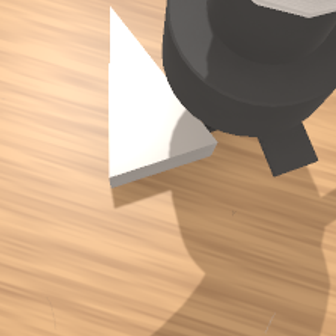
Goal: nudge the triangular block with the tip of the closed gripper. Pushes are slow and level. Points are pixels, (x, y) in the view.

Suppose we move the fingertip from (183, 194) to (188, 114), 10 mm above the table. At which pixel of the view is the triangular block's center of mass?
(144, 115)

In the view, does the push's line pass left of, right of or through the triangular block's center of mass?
Right of it

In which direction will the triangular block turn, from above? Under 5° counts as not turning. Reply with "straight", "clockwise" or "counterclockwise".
counterclockwise
